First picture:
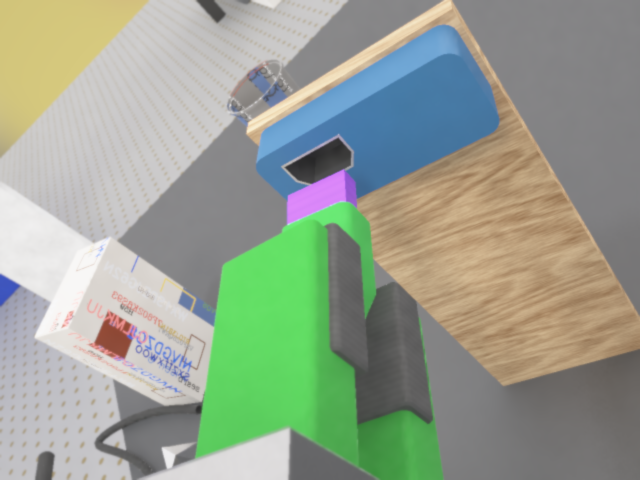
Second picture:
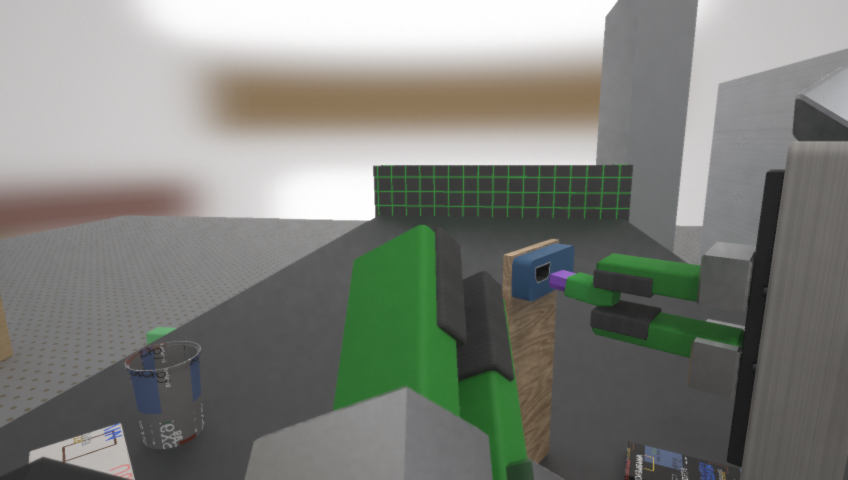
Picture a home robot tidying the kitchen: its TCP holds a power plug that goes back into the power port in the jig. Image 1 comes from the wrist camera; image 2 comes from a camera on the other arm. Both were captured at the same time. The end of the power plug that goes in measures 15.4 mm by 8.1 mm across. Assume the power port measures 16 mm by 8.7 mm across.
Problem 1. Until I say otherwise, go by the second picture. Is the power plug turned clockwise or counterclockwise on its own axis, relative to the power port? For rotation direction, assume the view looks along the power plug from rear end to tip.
Clockwise

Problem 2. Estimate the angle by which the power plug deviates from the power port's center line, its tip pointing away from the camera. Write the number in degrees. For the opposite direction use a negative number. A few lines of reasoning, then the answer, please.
If it were straight, the power plug would be seen about 65° from end-on
It's seen about 66° from end-on
Its rear end leans 66 - 65 = 1° away from the camera, so its tip points toward the camera
Answer: -1

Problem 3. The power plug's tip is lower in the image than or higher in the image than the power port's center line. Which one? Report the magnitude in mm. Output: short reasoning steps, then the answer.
Tip at [555, 278], power port at [542, 272]
Gap along the axis ≈ 7.9 mm
Pushed straight in, it lands at [542, 276]
Its miss has a component of 3.3 px down in the image
Scale that way ≈ 1.74 px/mm
Offset = 3.3 / 1.74 = 1.9 mm
Answer: Lower, 1.9 mm
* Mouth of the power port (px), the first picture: [321, 164]
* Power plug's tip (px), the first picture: [324, 192]
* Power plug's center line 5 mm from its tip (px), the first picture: [325, 208]
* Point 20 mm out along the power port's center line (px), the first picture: [318, 225]
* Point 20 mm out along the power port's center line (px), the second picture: [575, 279]
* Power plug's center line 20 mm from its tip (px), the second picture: [589, 288]
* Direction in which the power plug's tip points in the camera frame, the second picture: [-0.74, -0.22, 0.64]
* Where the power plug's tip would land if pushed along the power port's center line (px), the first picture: [326, 169]
